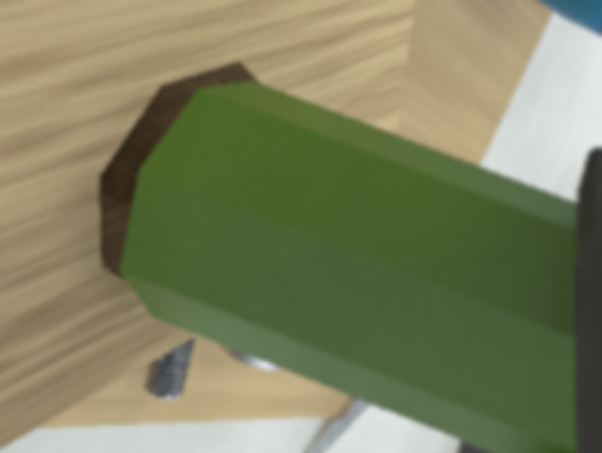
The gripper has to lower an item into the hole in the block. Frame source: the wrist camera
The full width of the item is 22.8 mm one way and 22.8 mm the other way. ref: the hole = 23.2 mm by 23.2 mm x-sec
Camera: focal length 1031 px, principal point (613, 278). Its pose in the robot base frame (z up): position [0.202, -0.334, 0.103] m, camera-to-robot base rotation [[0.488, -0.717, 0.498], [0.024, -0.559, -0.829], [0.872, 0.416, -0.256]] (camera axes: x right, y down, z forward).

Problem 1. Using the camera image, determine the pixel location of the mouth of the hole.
(198, 181)

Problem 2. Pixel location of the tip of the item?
(203, 197)

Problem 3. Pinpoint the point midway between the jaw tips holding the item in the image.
(593, 317)

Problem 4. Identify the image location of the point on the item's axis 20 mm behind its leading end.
(394, 271)

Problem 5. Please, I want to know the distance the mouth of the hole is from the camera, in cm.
10.9 cm

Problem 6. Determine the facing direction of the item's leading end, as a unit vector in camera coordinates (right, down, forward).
[-0.93, -0.35, 0.08]

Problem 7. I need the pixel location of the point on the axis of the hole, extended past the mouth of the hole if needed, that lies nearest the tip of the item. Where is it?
(217, 191)

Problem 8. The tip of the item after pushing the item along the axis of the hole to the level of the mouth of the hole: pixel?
(184, 187)

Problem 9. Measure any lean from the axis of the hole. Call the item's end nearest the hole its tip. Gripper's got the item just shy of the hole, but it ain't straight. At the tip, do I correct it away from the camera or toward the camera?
Away

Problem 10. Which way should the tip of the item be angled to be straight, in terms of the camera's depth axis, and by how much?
Away from the camera, 10°

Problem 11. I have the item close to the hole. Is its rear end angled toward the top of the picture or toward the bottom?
Top

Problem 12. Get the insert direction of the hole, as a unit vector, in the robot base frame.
[0.00, 0.00, -1.00]

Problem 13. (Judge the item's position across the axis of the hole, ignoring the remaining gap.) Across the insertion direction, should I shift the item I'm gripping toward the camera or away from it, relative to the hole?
I should shift it away from the camera.

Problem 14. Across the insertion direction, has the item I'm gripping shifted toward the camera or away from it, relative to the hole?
It has shifted toward the camera.

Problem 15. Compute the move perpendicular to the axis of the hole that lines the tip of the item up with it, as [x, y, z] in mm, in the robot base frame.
[1.6, -0.8, 0.0]

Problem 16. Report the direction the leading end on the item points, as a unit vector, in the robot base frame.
[-0.16, 0.11, -0.98]

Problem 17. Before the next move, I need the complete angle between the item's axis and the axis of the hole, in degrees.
11
